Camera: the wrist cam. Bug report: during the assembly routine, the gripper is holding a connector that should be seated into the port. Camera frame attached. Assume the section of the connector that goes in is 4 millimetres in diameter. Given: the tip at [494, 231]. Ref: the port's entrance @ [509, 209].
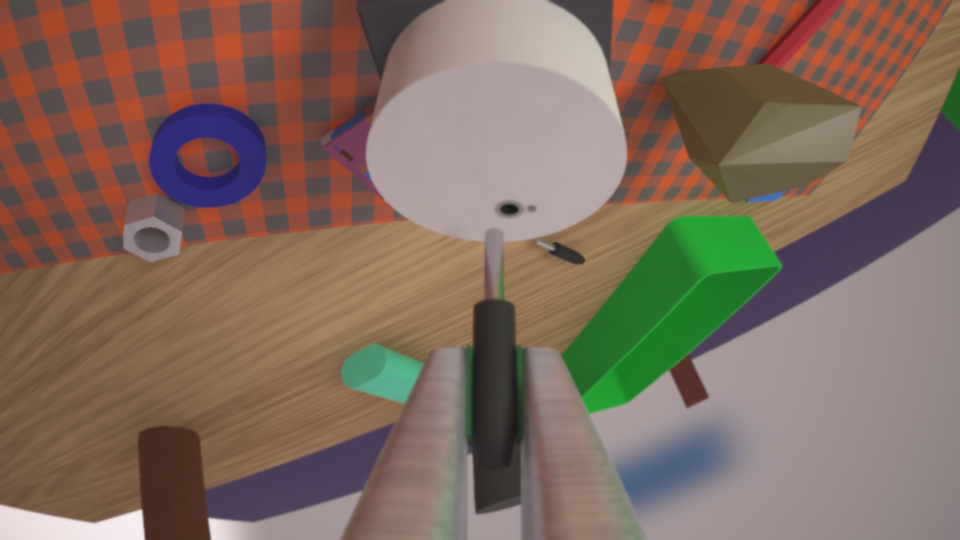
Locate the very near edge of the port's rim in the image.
[509, 203]
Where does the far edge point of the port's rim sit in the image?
[509, 215]
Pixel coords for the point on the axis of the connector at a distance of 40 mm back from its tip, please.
[494, 420]
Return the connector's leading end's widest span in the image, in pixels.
13 px
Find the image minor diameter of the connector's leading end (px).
8 px
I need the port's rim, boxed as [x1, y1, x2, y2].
[499, 203, 519, 215]
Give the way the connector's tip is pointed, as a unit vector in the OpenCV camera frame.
[0.00, -0.86, 0.51]
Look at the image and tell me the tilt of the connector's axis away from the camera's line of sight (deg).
54 degrees
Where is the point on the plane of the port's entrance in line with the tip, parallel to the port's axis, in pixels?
[494, 207]
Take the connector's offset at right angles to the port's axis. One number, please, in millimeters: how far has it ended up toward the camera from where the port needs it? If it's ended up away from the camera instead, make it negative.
+0.8 mm
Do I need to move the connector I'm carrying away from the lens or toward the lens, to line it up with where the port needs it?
I need to move it away from the lens.
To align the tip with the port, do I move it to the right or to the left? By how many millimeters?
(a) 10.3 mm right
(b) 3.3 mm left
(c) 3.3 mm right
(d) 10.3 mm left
c
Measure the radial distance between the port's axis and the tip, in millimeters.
3.4 mm
